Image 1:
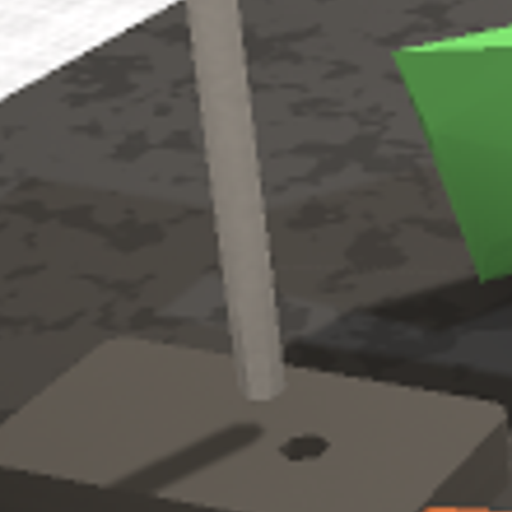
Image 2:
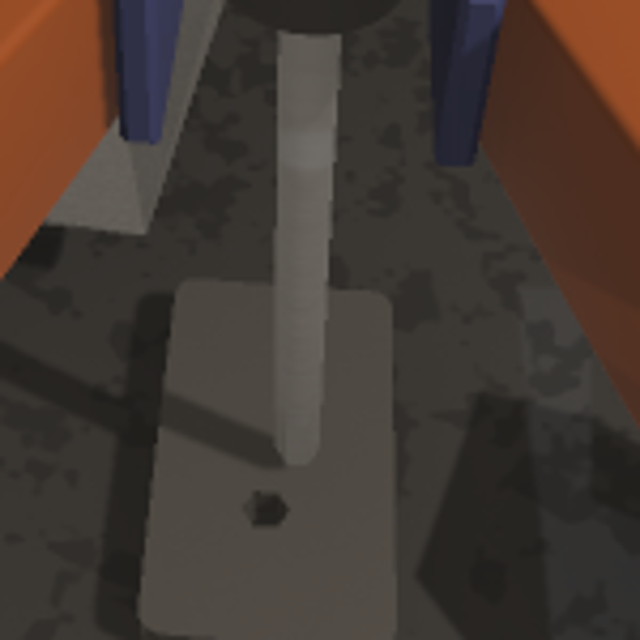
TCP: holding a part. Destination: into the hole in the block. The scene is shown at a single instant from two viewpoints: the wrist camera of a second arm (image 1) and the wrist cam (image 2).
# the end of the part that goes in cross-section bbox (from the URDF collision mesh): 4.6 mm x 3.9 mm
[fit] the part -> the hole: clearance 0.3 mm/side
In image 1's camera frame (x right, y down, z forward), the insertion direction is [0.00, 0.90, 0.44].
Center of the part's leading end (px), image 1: (262, 391)
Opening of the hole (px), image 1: (304, 447)
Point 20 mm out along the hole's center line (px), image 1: (281, 270)
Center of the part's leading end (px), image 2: (297, 450)
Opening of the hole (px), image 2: (265, 509)
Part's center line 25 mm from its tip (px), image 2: (300, 335)
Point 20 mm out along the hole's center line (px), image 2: (268, 425)
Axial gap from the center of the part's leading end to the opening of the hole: 4 mm
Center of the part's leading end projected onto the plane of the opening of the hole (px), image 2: (296, 464)
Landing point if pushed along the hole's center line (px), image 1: (267, 422)
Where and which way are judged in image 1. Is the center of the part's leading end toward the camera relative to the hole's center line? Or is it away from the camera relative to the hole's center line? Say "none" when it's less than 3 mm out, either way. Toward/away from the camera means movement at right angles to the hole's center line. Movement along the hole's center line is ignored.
Away
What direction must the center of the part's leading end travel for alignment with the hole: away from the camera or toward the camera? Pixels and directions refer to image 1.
Toward
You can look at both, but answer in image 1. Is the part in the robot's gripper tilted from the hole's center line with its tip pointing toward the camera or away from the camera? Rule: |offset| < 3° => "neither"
neither
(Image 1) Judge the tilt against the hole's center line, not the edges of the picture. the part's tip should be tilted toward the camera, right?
yes
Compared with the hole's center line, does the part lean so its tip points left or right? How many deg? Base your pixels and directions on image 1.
0°
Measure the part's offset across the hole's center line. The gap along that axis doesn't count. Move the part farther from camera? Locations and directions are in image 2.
No
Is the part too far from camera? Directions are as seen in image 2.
Yes
